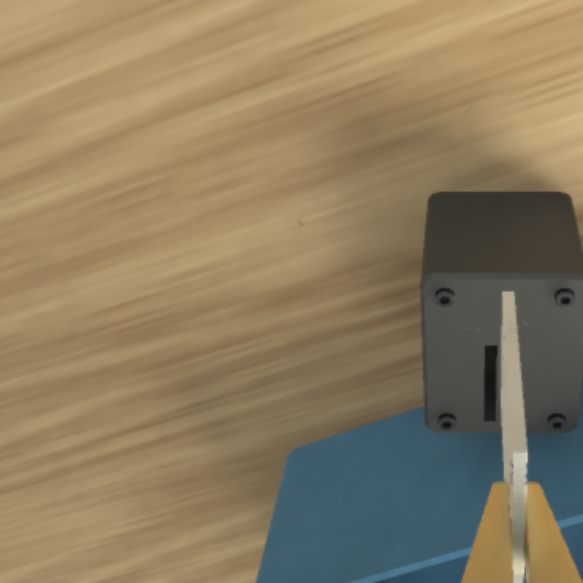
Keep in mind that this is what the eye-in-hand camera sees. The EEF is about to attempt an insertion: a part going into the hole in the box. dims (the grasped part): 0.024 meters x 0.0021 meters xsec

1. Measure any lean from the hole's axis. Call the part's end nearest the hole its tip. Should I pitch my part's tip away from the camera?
No.

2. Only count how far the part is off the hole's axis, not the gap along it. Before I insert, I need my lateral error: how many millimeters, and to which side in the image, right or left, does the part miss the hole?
3.7 mm, right

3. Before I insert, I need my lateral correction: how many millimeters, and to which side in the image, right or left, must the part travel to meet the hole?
3.7 mm, left

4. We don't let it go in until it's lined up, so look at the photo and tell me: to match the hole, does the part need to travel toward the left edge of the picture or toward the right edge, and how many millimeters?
Toward the left edge, 3.7 mm

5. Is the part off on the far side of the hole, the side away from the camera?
No
